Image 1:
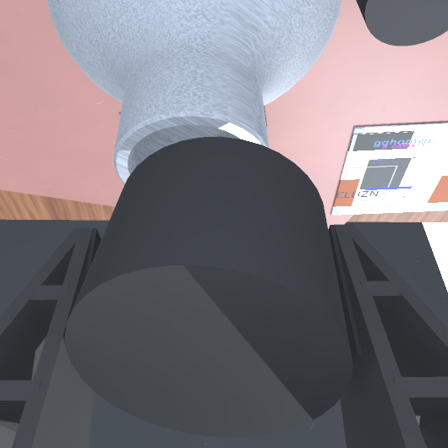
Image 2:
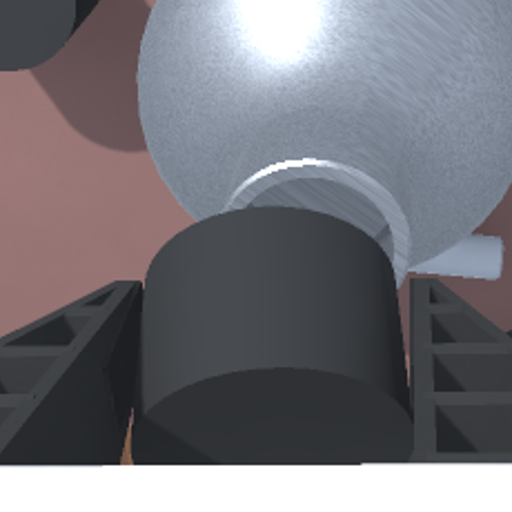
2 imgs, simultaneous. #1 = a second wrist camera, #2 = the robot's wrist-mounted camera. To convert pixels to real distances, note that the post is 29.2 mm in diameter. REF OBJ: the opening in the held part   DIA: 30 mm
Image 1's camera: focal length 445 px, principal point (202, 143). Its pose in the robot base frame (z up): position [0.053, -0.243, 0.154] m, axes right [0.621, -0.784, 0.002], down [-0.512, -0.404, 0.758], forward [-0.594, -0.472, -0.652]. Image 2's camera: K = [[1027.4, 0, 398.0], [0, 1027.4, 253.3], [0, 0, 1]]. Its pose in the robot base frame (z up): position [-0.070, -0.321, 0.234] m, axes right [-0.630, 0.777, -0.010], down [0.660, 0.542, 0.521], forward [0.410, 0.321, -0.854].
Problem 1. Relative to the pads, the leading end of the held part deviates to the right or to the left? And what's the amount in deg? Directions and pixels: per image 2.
6° left
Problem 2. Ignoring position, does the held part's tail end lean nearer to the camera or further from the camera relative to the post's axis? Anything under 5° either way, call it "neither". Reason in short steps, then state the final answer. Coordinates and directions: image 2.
If it were straight, the held part would be seen about 34° from end-on
It's seen about 50° from end-on
Its tail end leans 50 - 34 = 16° further from the camera, so its leading end points nearer to the camera
Answer: further
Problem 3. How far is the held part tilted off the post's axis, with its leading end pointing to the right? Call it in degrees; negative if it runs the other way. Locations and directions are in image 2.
-9
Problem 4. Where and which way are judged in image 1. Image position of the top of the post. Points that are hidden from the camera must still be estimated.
(192, 168)
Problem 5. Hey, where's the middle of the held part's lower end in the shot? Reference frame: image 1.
(220, 223)
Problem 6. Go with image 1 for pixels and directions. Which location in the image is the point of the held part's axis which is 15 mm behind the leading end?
(212, 295)
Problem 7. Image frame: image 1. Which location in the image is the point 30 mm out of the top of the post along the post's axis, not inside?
(189, 336)
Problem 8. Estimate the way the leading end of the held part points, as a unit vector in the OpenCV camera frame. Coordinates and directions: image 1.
[0.11, -0.53, 0.84]
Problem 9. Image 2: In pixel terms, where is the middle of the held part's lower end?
(272, 292)
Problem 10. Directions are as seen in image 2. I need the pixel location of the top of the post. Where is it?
(313, 249)
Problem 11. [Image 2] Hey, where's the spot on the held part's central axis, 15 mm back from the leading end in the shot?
(273, 381)
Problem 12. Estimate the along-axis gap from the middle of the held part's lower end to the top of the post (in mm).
11.6
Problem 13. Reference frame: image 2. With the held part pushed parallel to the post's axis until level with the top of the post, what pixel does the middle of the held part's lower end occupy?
(281, 248)
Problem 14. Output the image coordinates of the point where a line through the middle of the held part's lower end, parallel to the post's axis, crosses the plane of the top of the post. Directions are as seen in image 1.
(218, 168)
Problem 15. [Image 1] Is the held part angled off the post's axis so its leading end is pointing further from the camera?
yes
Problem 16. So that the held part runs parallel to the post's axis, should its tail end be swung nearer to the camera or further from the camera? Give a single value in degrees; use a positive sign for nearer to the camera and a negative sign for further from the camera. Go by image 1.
-17
